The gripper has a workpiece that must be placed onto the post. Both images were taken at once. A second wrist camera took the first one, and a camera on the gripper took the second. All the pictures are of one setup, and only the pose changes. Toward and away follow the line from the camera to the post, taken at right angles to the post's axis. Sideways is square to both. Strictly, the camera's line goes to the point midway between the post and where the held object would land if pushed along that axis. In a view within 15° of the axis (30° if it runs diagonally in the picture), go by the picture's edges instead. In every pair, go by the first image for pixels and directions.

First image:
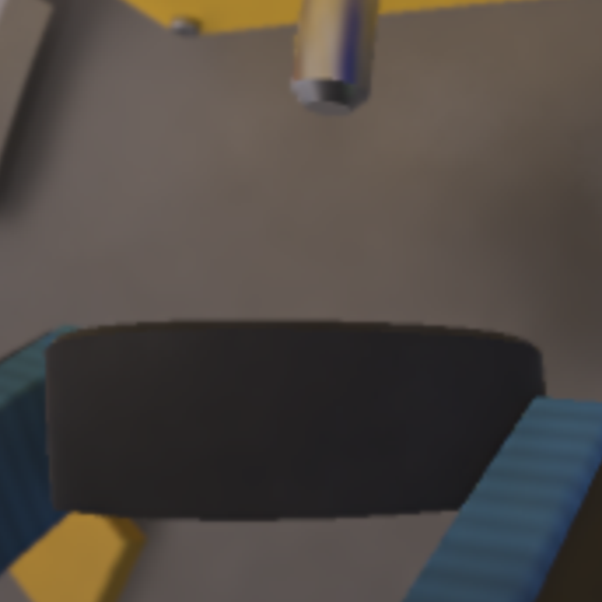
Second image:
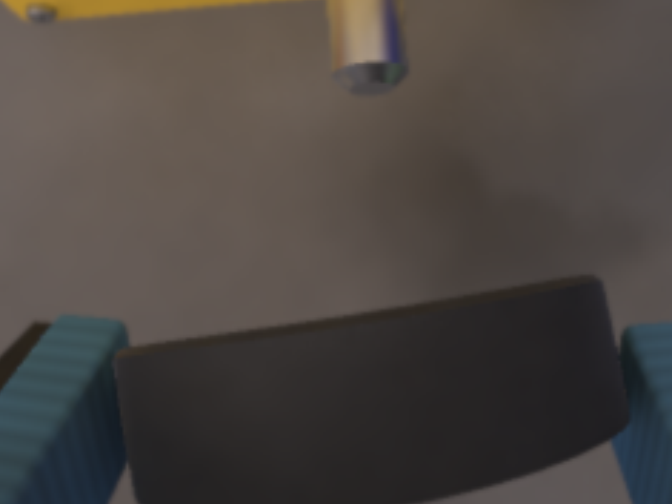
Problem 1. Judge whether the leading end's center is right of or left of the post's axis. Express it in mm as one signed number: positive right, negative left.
-2.2

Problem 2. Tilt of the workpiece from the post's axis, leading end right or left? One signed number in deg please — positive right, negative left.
-4

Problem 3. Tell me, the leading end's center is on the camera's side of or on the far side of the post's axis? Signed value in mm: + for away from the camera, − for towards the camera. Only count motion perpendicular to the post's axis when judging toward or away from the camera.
+2.3

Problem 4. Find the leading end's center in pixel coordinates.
[293, 356]

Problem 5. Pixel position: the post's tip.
[328, 108]

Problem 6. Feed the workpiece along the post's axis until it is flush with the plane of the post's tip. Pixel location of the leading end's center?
[306, 112]

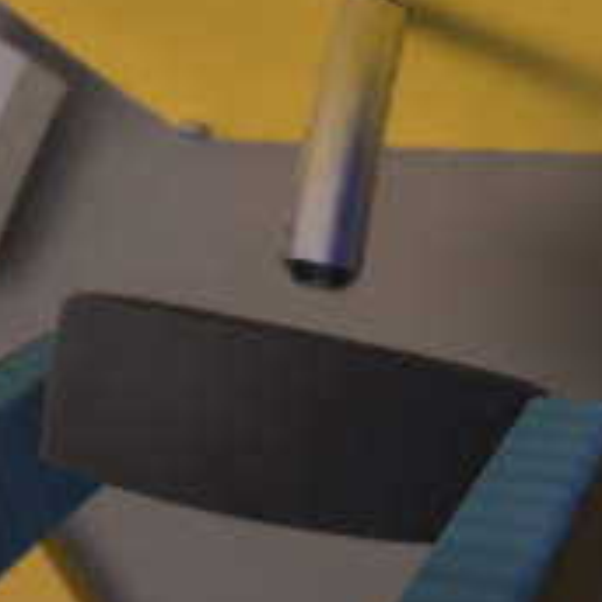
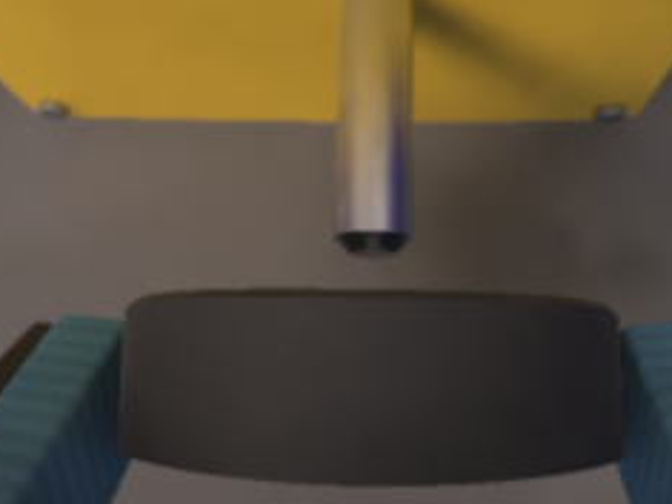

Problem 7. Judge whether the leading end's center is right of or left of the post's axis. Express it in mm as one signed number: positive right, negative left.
0.0

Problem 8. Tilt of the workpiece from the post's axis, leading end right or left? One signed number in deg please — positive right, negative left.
0

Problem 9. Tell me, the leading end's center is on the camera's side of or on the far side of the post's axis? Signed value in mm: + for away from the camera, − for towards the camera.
0.0

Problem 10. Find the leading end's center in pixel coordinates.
[307, 356]

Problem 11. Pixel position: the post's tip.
[317, 286]

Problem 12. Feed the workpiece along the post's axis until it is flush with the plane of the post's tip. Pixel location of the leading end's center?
[317, 286]

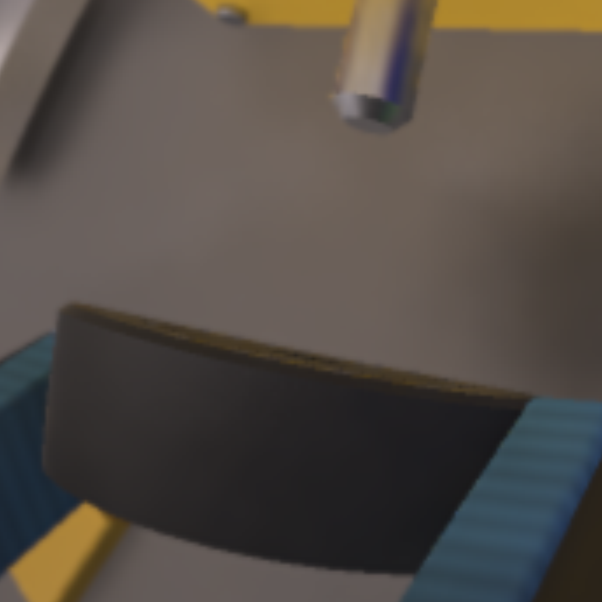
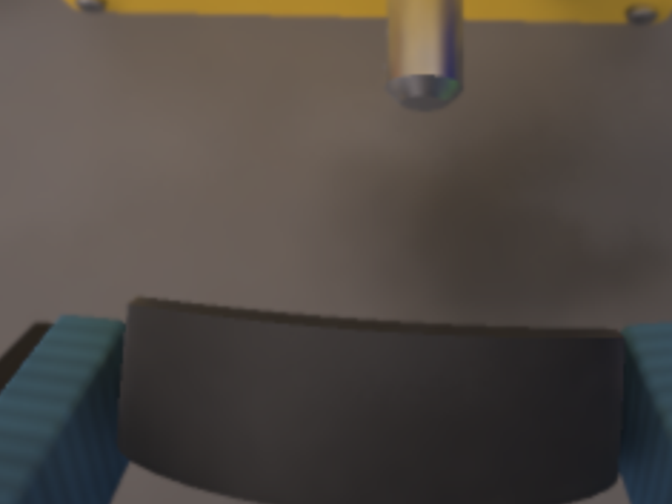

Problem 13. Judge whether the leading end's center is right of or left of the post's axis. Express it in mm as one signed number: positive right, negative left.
-2.0

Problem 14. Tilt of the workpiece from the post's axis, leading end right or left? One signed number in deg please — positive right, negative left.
0

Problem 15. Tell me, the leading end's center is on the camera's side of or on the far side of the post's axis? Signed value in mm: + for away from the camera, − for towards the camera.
+4.3

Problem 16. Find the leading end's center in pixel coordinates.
[308, 357]

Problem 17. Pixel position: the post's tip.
[368, 125]

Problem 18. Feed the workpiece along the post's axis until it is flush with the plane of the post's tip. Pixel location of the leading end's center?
[345, 132]

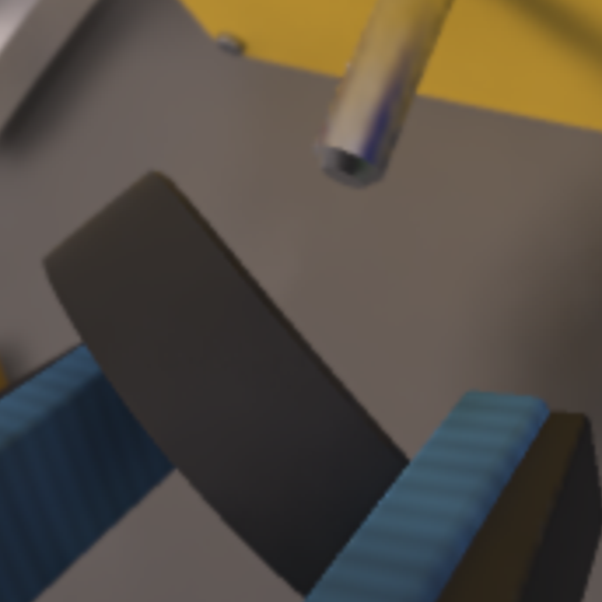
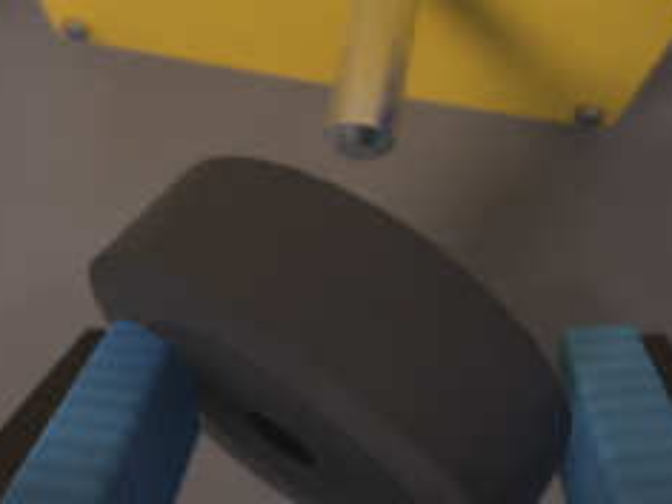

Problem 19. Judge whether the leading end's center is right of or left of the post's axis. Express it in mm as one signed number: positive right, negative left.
+3.1

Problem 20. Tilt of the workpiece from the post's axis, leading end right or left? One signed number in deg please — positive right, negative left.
+29

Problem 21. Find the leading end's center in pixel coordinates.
[310, 371]

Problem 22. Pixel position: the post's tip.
[342, 177]

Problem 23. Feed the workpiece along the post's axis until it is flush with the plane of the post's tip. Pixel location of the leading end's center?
[372, 185]

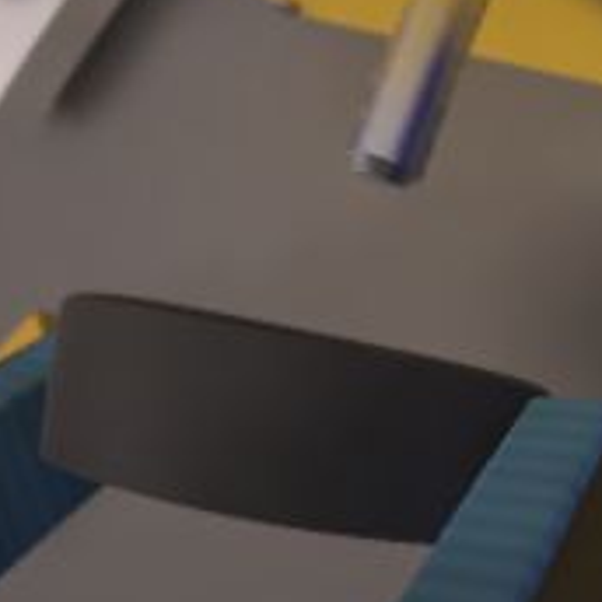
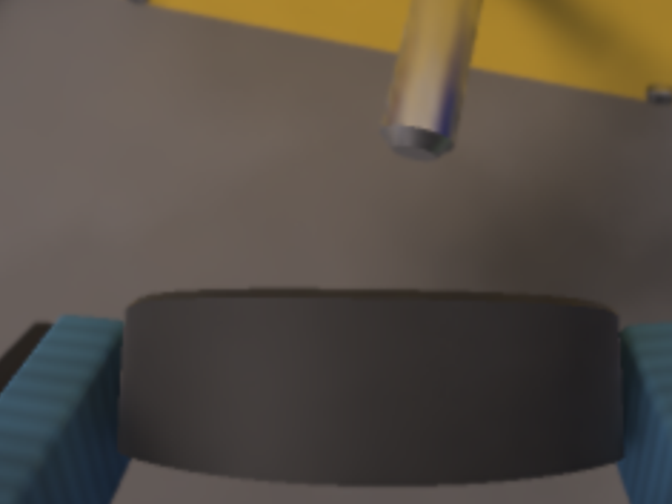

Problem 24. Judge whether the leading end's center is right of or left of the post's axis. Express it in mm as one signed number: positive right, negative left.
-1.1

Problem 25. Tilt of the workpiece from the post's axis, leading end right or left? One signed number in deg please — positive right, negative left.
-9

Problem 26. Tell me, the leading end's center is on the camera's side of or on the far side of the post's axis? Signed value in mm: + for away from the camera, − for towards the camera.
-1.0

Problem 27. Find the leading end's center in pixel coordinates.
[307, 356]

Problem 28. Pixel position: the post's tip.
[378, 181]

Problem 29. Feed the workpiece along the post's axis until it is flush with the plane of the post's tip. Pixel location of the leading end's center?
[367, 175]
